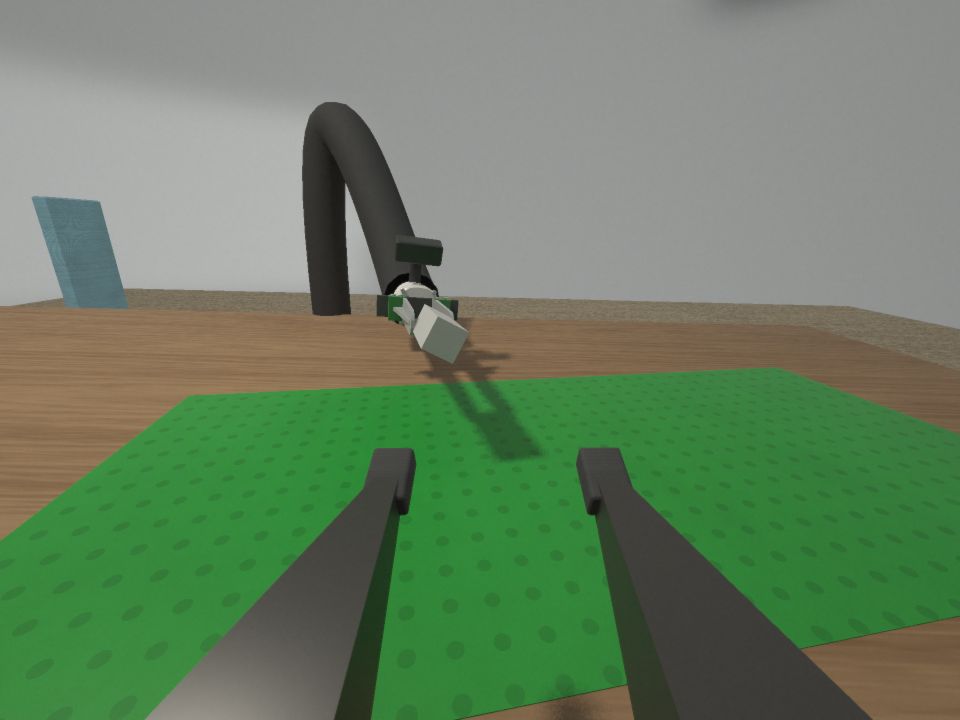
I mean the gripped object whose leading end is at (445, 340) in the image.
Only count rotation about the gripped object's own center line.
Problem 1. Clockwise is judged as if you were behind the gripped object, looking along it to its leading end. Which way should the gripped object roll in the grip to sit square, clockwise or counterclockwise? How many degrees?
24.0 degrees clockwise
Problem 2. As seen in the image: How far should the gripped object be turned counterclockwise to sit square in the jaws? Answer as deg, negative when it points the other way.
24.0
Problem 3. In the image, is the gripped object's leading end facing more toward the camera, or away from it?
Toward
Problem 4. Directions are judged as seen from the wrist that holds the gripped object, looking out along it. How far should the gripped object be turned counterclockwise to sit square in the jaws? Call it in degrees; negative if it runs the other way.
-24.0
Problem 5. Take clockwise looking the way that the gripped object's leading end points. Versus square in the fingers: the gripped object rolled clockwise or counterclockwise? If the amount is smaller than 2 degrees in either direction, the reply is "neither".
Counterclockwise
